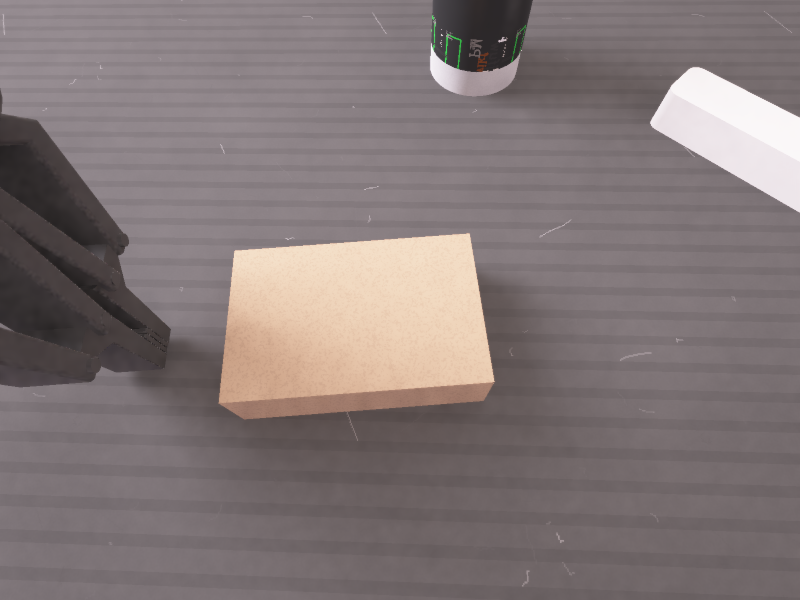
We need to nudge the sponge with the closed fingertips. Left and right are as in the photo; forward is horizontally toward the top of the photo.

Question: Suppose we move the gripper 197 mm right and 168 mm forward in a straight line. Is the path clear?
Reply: No.
